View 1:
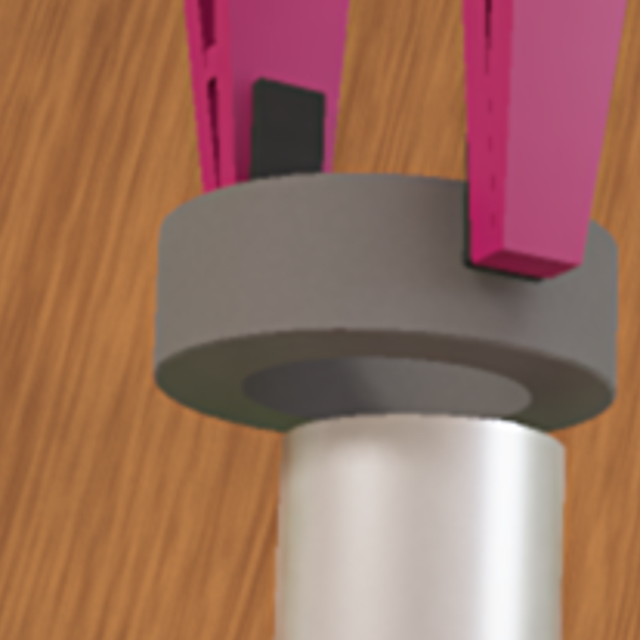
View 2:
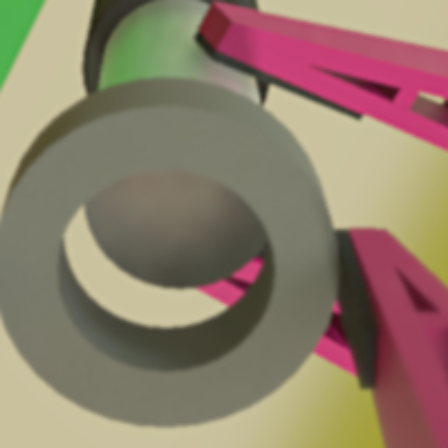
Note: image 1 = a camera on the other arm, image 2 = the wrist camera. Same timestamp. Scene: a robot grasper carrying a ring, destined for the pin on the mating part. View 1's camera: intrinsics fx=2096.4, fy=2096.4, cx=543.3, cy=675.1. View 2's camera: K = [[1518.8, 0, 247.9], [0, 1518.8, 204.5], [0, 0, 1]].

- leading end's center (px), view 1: (386, 394)
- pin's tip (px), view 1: (423, 447)
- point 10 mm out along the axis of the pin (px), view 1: (426, 320)
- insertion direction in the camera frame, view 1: [-0.02, 0.99, -0.11]
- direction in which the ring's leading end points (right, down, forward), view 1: [-0.02, 0.99, -0.11]
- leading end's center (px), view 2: (166, 233)
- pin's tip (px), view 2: (181, 199)
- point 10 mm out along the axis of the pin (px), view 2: (182, 231)
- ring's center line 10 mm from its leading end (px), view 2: (166, 268)
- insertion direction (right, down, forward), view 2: [-0.05, -0.34, 0.94]
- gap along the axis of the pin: 4 mm
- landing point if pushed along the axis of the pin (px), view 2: (166, 220)
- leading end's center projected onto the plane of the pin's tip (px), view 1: (385, 446)
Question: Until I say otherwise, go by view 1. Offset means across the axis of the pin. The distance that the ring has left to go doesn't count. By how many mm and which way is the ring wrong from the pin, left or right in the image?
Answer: 3 mm left
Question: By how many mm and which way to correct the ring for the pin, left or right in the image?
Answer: 3 mm right
